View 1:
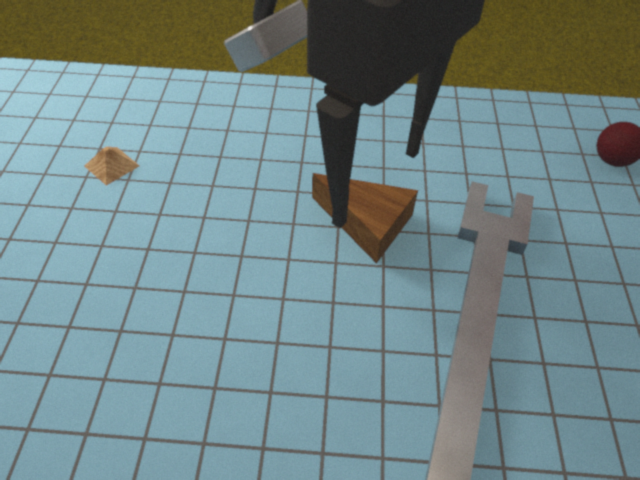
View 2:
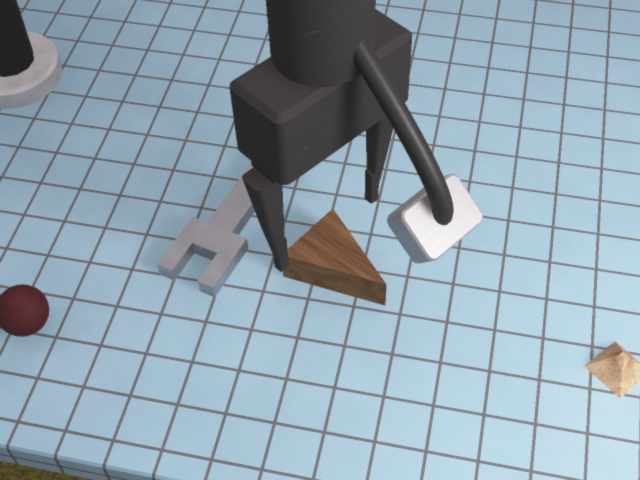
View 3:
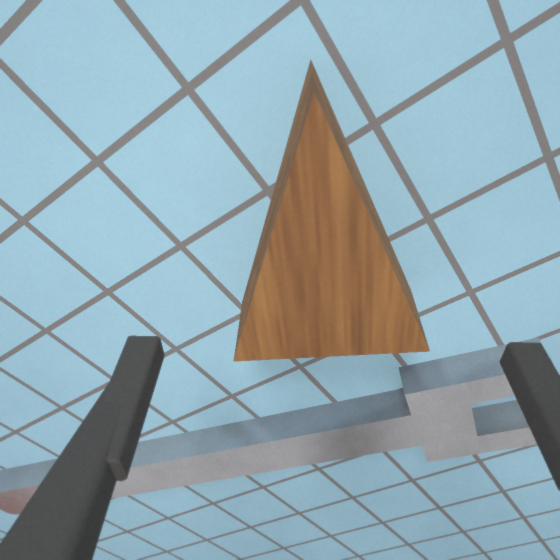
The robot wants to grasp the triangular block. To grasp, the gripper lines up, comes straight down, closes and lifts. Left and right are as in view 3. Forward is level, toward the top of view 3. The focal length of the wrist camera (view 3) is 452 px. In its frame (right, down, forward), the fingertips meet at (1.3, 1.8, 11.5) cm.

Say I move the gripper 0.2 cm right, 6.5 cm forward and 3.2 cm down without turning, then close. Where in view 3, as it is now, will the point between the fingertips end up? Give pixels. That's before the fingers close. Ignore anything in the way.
(351, 38)

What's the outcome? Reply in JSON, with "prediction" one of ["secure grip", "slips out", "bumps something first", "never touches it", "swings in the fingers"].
{"prediction": "never touches it"}

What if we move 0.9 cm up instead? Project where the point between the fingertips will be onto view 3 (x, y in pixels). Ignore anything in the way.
(333, 375)

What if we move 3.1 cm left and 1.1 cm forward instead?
(205, 315)
